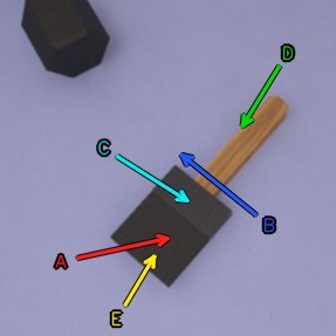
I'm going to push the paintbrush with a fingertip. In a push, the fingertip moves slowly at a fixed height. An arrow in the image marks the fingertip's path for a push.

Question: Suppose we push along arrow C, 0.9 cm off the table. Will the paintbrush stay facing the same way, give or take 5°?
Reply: No
